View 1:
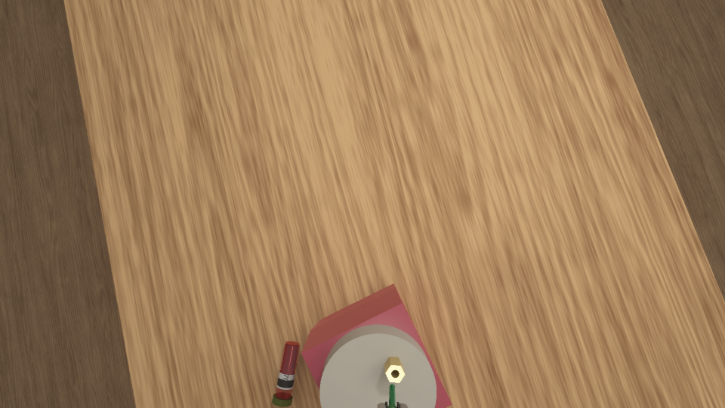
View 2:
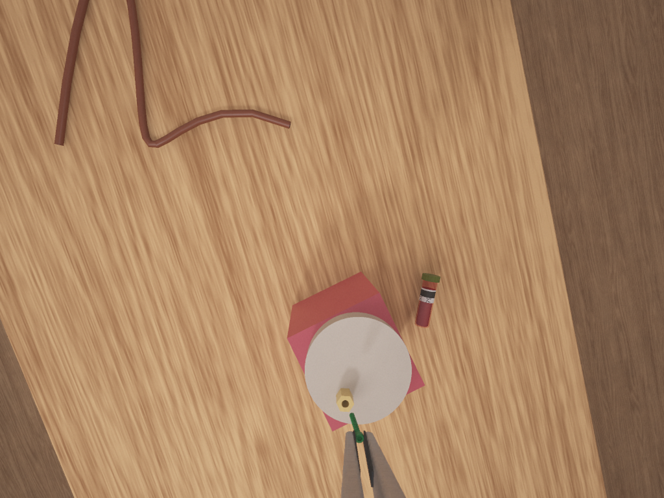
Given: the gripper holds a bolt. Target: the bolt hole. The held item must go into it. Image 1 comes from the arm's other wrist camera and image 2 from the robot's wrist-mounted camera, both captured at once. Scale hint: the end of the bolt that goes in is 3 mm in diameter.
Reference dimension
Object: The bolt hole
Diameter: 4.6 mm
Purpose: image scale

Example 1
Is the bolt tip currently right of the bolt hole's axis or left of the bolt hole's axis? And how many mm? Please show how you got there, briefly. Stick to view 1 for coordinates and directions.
Leading end at (392,386), bolt hole at (395,373)
Gap along the axis ≈ 14.8 mm
Pushed straight in, it lands at (389,374)
Its miss has a component of 5.3 px left
Scale that way ≈ 1.81 px/mm
Offset = 5.3 / 1.81 = 2.9 mm
Answer: 2.9 mm left
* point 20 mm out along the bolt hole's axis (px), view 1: (399,391)
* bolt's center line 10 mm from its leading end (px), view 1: (392,396)
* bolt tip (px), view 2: (351,415)
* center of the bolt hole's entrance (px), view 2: (345,403)
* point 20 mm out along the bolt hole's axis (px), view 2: (347,419)
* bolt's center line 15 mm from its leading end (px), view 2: (356,428)
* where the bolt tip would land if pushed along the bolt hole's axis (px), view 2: (350,403)
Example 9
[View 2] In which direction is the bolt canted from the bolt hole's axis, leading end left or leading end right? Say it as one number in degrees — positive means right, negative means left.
-5
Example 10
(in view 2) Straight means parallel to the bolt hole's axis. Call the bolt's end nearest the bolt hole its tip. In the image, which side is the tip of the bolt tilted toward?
Left
